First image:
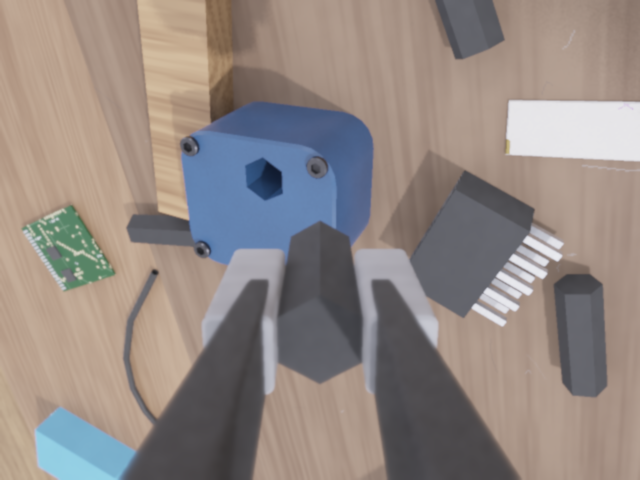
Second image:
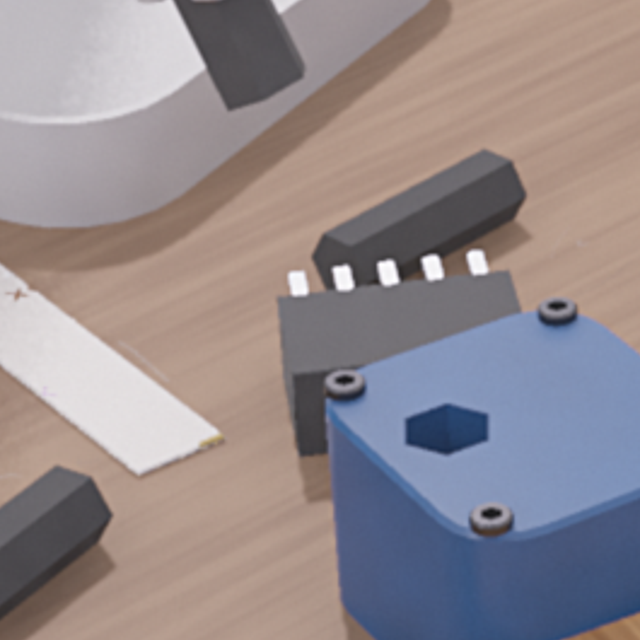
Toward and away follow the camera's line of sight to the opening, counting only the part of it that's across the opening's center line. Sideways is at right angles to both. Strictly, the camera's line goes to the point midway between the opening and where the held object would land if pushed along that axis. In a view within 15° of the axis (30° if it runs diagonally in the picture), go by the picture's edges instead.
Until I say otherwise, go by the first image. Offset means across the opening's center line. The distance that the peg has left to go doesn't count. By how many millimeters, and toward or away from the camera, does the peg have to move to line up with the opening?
31.2 mm away from the camera.
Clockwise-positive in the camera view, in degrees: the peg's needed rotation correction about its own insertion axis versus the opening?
3°
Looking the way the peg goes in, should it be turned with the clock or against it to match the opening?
With it
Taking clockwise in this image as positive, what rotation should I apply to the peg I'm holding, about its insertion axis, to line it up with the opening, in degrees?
+3°
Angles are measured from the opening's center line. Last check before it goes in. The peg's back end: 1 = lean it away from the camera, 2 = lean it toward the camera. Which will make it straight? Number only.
1
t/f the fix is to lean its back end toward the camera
false
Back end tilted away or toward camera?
toward
